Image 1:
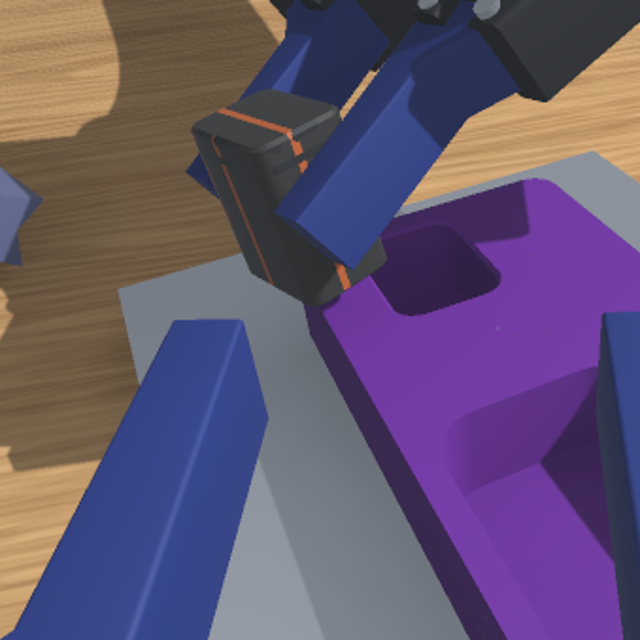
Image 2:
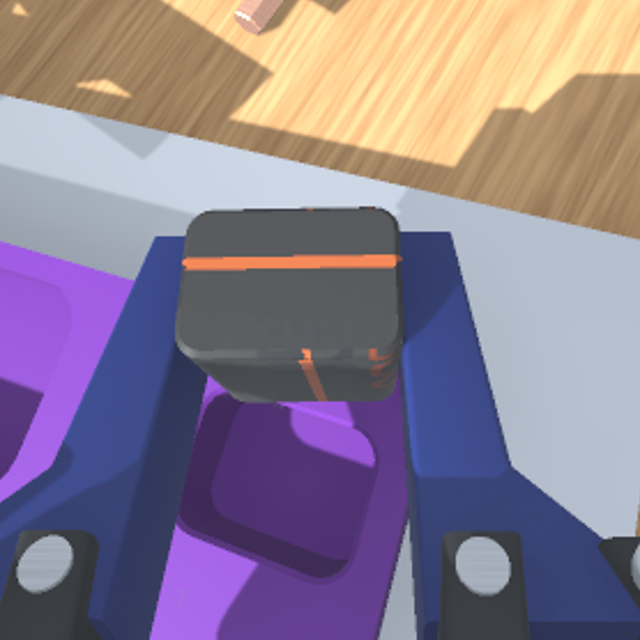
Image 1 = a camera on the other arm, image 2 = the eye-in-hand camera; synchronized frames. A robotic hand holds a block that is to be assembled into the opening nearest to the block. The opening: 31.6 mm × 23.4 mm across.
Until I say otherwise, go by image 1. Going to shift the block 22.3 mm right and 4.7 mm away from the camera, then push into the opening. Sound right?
Not yet. Tilt the block's rear end 8° right and 3° towards the camera, pivoting on its leading end. Twist it 18° clockwise, as seen from its rear end. Then make that move, and guide it straight in.
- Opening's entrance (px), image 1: (425, 264)
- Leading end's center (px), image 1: (317, 267)
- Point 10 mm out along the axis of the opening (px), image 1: (420, 224)
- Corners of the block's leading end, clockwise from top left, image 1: (250, 271), (318, 230), (389, 262), (317, 309)
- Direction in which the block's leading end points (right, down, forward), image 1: [0.22, 0.83, 0.51]
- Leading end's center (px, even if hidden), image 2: (312, 343)
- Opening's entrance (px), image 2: (272, 478)
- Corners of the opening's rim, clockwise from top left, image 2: (213, 382), (381, 437), (340, 589), (164, 519)
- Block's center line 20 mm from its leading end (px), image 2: (301, 309)
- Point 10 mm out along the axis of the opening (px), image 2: (256, 482)
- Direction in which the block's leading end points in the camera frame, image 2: [0.05, 0.45, 0.89]
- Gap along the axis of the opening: 6.6 mm
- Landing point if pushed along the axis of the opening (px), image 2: (320, 348)
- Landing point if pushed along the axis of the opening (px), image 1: (323, 293)
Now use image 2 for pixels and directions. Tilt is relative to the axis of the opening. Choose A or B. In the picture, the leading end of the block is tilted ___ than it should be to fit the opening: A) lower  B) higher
A
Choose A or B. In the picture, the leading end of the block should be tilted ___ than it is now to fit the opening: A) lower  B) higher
B
